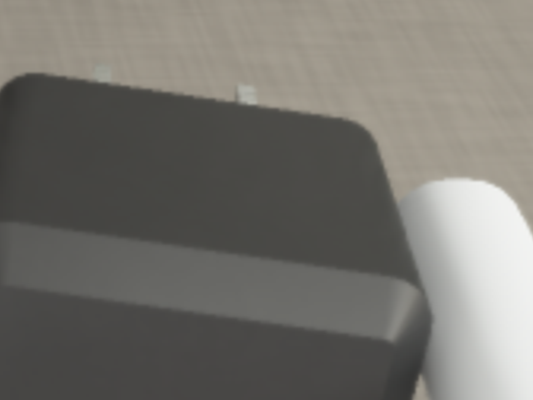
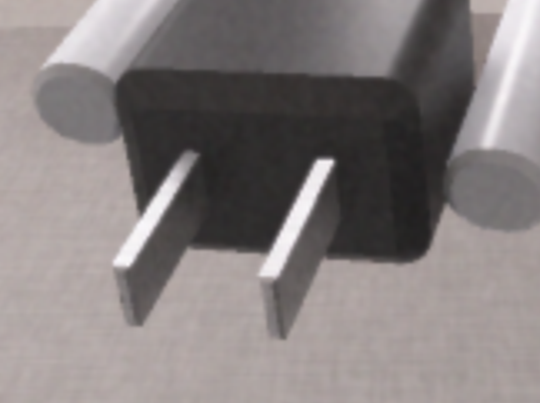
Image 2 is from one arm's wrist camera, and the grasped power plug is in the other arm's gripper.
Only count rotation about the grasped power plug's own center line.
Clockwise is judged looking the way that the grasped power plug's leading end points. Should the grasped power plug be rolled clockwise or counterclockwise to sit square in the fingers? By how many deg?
10° counterclockwise
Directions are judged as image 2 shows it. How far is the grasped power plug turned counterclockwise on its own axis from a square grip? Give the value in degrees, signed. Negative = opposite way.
10
